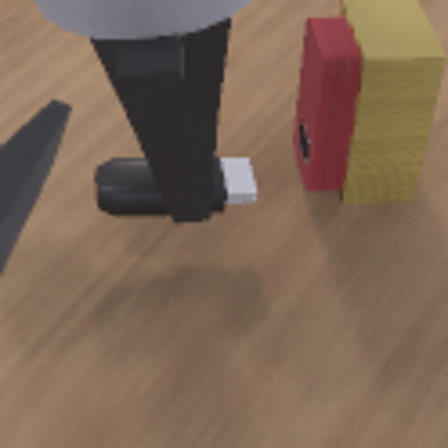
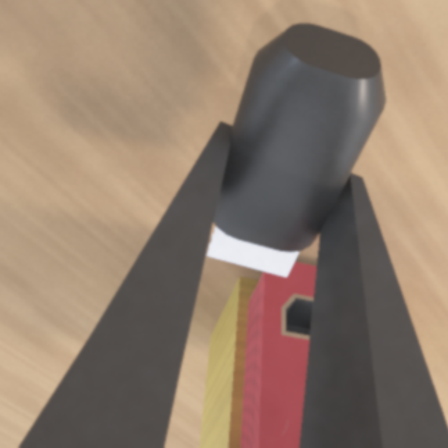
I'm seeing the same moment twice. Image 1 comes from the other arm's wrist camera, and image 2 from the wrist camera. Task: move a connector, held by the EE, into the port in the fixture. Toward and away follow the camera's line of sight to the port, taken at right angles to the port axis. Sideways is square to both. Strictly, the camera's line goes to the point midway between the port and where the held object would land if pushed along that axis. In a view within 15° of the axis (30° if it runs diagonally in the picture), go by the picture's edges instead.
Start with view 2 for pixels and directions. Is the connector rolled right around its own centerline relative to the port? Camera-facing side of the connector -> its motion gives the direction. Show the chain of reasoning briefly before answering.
Across its tip, its midline runs from [212, 237] to [289, 258]
Matched to the port, that would run from [211, 241] to [289, 255]
So it's rolled about 6° left
Answer: no
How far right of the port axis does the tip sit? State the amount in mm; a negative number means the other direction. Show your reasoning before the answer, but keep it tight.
Tip at [251, 248], port at [319, 319]
Gap along the axis ≈ 23.1 mm
Pushed straight in, it lands at [218, 315]
Its miss has a component of 90.3 px left
Scale that way ≈ 4.49 px/mm
Offset = 90.3 / 4.49 = 20.1 mm
Answer: -20.1
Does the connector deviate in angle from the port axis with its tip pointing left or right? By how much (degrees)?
right, 1 deg
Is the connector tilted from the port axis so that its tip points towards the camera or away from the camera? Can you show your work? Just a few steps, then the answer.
If it were straight, the connector would be seen about 43° from end-on
It's seen about 36° from end-on
Its rear end leans 43 - 36 = 7° towards the camera, so its tip points away from the camera
Answer: away
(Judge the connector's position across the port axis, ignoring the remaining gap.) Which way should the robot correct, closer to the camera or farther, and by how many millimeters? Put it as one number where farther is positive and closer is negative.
+13.0 mm
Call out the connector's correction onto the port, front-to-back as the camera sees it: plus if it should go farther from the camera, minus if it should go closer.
+13.0 mm
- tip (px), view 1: [251, 183]
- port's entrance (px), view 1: [303, 142]
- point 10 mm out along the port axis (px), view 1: [276, 144]
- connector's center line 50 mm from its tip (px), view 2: [328, 62]
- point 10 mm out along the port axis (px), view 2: [335, 294]
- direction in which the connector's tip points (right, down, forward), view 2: [-0.31, 0.68, 0.66]
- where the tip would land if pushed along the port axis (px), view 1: [317, 179]
